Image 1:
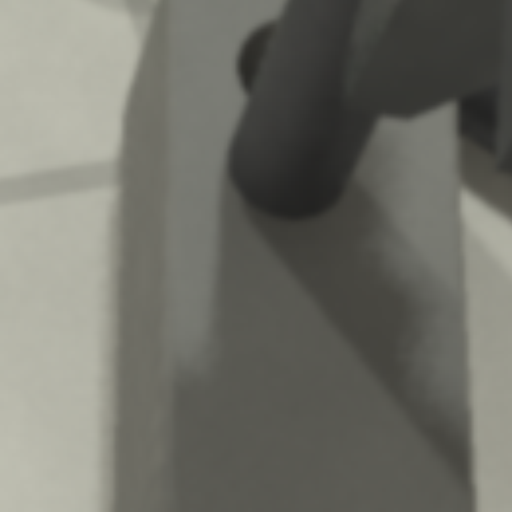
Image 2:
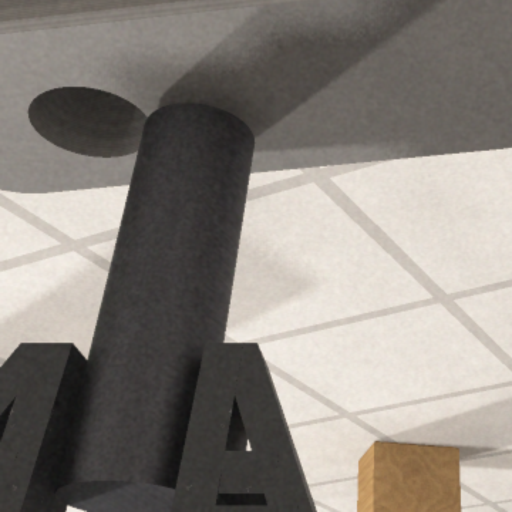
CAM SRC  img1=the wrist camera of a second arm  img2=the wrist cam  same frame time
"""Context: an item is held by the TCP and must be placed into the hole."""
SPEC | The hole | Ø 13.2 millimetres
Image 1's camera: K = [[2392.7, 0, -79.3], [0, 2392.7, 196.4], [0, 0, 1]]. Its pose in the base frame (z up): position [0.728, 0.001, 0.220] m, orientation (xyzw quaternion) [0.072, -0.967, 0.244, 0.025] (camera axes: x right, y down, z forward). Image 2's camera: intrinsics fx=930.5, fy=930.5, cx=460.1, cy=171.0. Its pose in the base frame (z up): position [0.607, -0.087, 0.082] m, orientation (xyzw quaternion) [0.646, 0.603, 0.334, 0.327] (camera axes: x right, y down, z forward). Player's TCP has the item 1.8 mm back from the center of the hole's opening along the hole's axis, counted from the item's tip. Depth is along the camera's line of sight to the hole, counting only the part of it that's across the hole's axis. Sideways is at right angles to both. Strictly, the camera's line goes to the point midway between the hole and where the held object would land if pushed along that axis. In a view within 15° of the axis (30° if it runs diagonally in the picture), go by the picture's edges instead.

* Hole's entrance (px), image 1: (301, 72)
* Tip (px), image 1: (287, 166)
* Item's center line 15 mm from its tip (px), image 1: (324, 83)
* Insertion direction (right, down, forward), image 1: [-0.08, 0.47, 0.88]
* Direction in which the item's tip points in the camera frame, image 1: [-0.09, 0.50, 0.86]
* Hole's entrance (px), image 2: (91, 123)
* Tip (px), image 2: (200, 136)
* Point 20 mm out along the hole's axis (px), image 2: (53, 283)
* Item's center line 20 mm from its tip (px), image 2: (168, 297)
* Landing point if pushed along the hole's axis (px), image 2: (202, 123)
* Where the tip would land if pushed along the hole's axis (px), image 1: (283, 175)

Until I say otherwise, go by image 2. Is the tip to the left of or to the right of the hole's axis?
Right

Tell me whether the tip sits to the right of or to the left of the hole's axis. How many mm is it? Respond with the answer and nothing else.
11.6 mm right

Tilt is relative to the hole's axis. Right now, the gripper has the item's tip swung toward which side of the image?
Right

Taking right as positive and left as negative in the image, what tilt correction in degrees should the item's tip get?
-2°
